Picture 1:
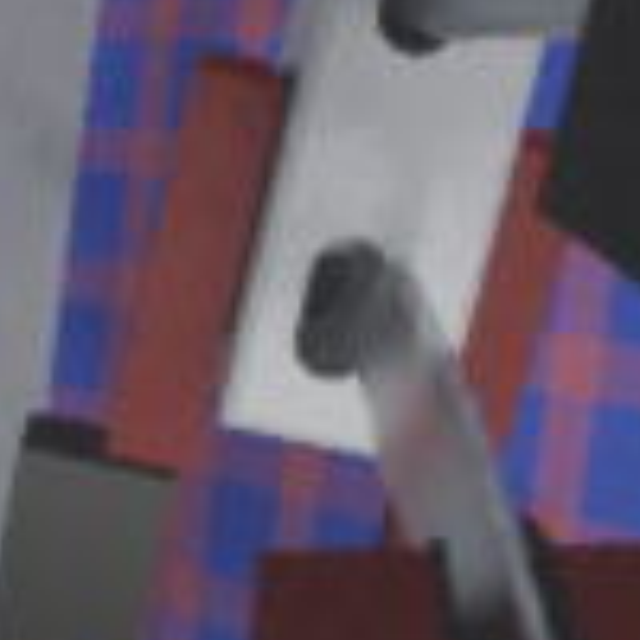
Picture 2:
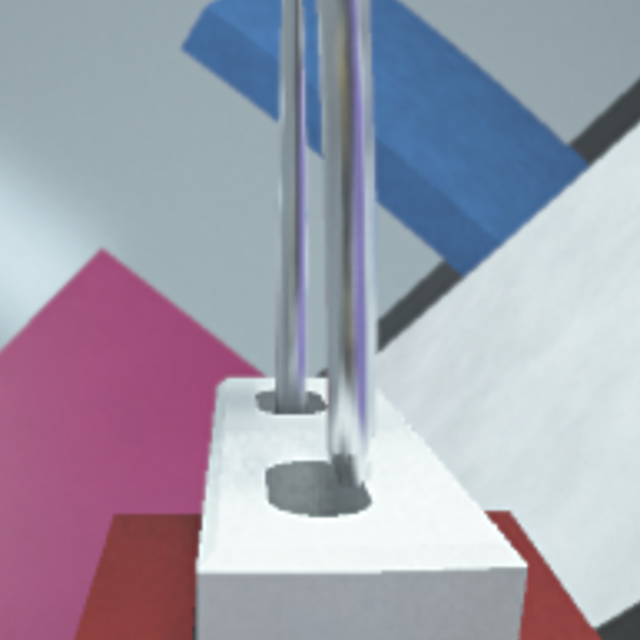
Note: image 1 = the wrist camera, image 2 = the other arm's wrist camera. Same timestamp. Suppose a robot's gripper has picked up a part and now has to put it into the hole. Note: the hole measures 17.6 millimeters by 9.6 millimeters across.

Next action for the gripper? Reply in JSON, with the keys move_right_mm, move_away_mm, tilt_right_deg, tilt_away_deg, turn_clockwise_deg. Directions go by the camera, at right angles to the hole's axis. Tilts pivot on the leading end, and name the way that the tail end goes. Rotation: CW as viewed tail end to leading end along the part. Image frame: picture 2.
{"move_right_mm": -3.5, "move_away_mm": -2.8, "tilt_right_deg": 2, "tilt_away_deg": 2, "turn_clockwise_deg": -15}
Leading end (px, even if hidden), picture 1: x=378, y=298
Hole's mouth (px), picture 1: x=341, y=309
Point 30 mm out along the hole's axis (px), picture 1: x=372, y=373
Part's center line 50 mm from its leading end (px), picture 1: x=425, y=429
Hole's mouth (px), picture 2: x=316, y=485
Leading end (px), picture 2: x=352, y=475
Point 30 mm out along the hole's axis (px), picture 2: x=321, y=164
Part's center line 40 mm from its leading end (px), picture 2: x=346, y=57
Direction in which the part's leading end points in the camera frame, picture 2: [0.03, 0.97, 0.25]
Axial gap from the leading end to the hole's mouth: 0.3 mm
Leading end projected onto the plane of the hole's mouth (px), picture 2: x=352, y=478
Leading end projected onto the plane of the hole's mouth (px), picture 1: x=378, y=297
